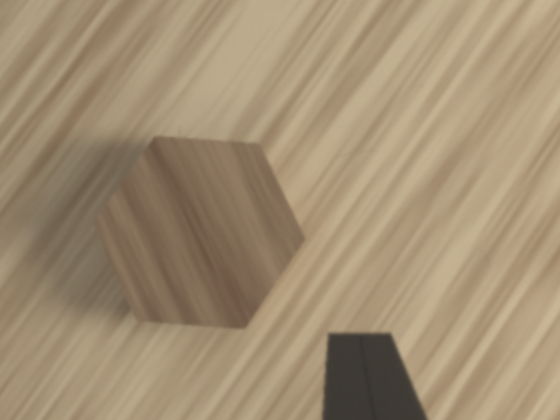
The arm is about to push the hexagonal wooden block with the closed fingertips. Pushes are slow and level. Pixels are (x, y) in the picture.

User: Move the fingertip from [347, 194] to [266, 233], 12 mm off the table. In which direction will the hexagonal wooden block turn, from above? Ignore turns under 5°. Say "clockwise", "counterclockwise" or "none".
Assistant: clockwise
